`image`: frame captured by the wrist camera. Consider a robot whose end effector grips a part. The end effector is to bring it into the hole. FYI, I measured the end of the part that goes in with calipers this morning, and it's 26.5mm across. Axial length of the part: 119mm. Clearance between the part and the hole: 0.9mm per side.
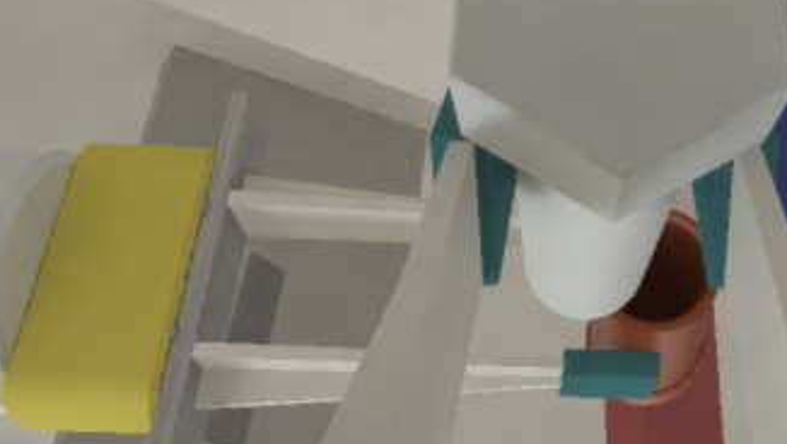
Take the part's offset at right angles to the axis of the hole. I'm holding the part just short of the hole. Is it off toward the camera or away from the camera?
It's off toward the camera.

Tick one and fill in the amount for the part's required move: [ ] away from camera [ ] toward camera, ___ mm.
Away from camera, 11.1 mm

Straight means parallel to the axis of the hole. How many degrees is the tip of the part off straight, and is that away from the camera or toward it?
8°, away from the camera

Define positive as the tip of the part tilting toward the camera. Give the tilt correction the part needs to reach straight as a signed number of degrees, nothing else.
8

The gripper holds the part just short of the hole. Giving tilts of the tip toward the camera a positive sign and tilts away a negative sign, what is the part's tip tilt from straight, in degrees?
-8°

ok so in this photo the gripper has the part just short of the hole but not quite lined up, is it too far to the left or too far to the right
too far to the left

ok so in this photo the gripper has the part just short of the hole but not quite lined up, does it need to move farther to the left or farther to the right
farther to the right

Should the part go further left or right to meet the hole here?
right

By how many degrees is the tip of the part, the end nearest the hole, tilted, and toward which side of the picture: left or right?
3° to the left

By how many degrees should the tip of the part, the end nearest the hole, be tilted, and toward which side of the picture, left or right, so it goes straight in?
3° to the right

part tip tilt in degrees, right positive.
-3
